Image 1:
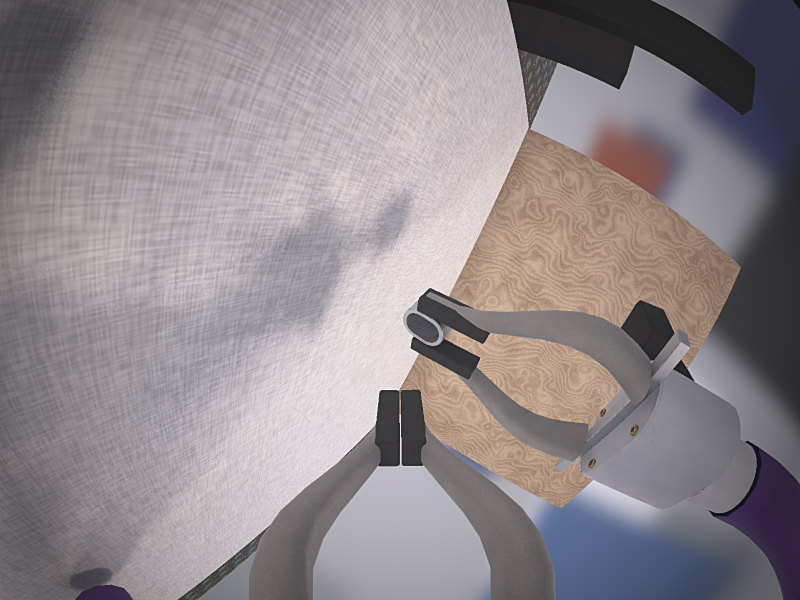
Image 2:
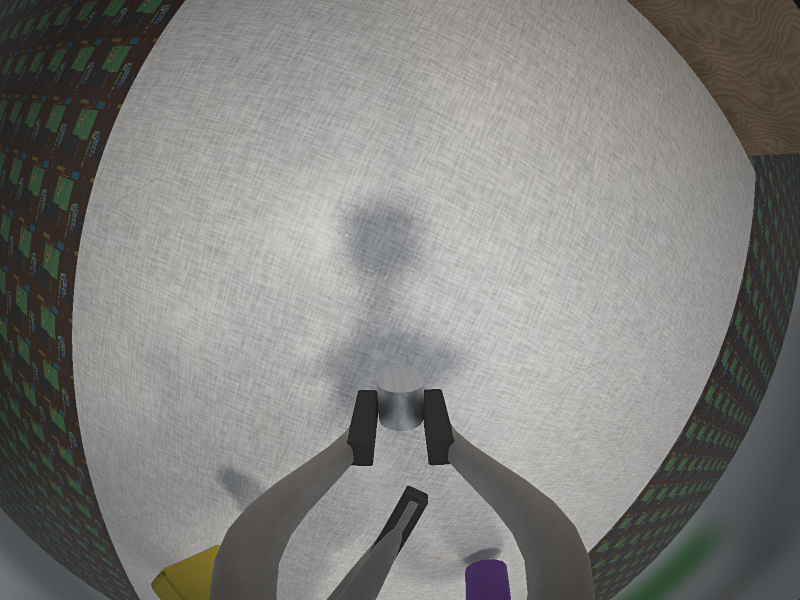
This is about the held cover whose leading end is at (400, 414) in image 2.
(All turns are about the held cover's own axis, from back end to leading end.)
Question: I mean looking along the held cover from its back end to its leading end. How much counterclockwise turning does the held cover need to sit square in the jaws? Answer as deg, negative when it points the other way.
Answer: -7

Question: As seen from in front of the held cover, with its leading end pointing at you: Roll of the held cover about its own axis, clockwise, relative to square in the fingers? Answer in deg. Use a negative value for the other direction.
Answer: 7

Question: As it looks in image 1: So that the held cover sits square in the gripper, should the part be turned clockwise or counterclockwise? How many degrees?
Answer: Counterclockwise, 7°
